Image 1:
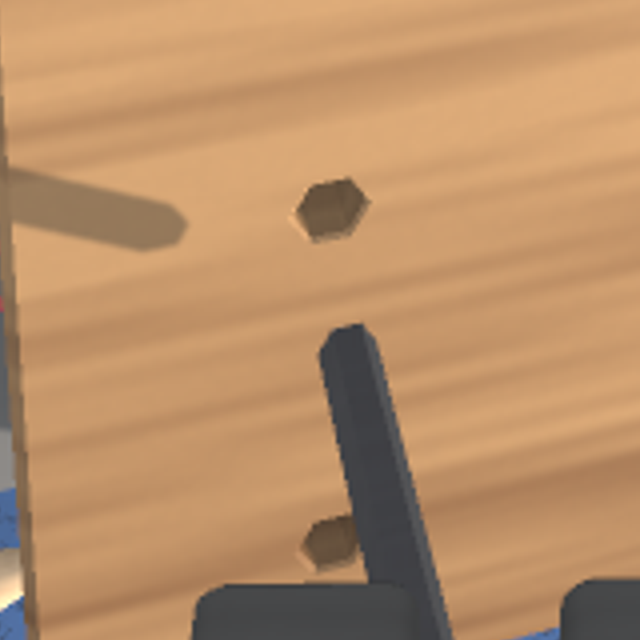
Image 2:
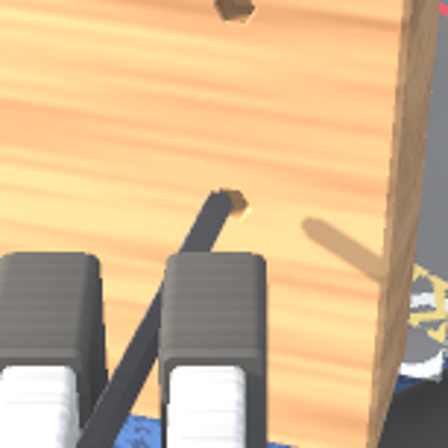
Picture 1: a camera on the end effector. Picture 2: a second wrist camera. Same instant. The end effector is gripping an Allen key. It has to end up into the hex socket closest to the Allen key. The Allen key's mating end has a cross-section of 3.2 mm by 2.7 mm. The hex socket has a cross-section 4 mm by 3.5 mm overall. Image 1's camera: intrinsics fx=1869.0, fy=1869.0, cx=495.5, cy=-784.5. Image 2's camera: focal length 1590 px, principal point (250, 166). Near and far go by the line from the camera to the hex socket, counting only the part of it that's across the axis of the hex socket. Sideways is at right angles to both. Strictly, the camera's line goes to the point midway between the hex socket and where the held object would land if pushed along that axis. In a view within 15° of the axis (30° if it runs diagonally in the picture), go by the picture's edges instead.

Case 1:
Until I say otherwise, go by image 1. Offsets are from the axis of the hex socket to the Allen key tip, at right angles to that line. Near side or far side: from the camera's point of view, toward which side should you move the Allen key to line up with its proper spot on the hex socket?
Near side
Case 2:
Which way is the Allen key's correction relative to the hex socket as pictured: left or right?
Right
